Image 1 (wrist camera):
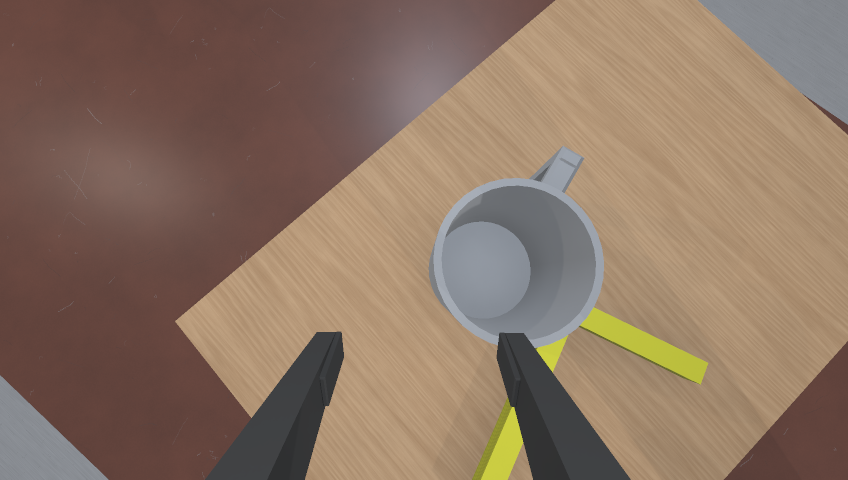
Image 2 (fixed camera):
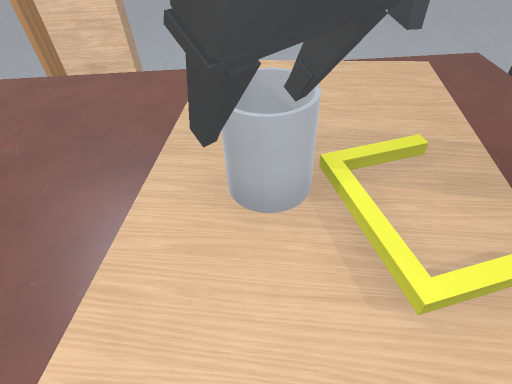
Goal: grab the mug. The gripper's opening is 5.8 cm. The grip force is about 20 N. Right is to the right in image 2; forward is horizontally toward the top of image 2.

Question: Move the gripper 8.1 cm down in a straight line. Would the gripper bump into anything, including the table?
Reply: Yes.
